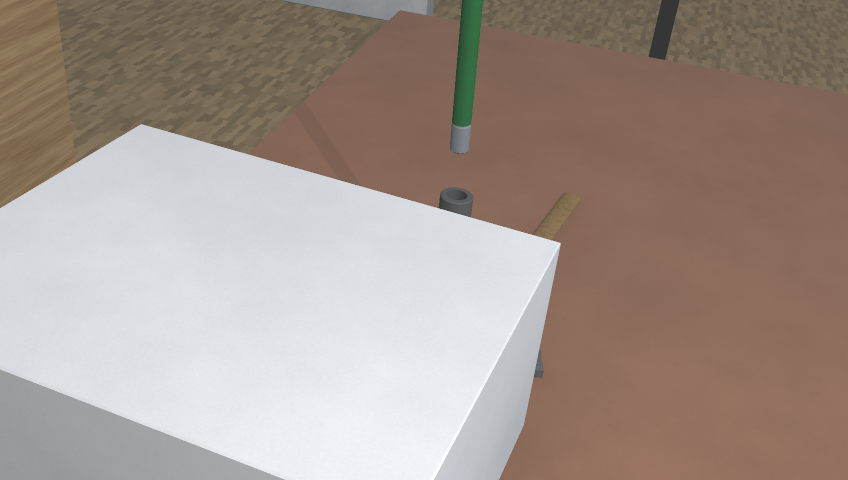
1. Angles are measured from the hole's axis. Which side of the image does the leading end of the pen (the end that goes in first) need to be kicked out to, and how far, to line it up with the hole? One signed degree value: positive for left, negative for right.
2°
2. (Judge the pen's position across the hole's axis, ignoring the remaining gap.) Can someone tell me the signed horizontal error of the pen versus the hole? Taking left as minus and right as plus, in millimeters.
-1.5 mm
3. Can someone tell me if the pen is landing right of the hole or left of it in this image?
It's landing left of it.
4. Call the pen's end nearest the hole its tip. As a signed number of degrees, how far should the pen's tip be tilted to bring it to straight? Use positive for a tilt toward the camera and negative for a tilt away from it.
+4°
